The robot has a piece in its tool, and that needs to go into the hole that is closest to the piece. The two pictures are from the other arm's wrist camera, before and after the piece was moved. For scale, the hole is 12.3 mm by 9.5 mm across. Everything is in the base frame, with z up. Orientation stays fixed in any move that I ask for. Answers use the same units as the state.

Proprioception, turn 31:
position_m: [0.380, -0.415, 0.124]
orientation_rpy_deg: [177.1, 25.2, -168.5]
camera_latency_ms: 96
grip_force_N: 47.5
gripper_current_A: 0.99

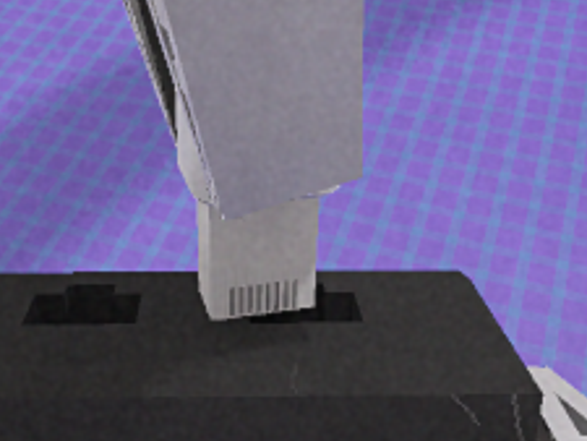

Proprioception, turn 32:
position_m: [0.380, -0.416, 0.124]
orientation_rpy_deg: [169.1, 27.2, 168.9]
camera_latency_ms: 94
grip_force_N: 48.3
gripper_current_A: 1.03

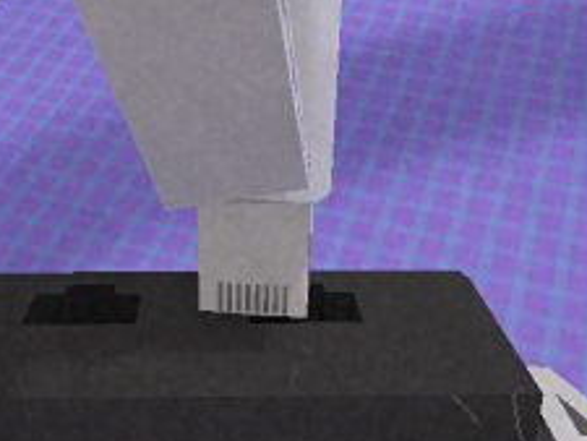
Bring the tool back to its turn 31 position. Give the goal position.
[0.380, -0.415, 0.124]
